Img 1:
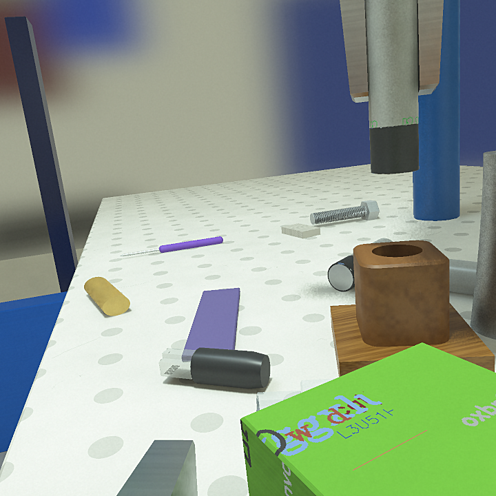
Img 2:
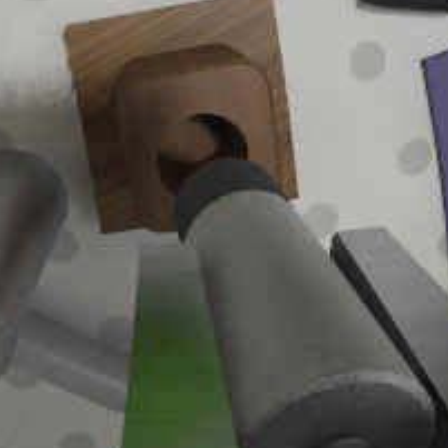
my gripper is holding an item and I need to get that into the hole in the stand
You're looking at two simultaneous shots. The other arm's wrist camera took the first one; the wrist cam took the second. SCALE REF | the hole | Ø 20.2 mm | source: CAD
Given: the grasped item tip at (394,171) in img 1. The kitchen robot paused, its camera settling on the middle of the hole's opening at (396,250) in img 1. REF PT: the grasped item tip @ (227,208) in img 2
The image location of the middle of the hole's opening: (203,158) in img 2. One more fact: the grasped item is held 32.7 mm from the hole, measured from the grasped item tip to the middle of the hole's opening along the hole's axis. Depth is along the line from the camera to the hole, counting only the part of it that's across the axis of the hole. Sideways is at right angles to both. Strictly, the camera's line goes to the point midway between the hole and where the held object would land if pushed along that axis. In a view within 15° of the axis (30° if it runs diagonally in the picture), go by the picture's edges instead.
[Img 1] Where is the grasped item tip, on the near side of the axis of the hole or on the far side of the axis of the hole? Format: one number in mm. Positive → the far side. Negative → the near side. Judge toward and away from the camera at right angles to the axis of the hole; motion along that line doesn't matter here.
-1
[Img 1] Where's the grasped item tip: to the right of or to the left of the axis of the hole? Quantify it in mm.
0 mm
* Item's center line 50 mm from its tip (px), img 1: (391,36)
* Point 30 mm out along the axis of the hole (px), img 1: (394,178)
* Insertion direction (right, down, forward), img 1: [0.10, 0.97, 0.23]
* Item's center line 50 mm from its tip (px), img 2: (298,368)
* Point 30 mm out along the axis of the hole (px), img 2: (224,205)
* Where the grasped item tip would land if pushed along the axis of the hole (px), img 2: (203,156)
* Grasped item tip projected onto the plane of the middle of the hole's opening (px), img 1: (396,250)
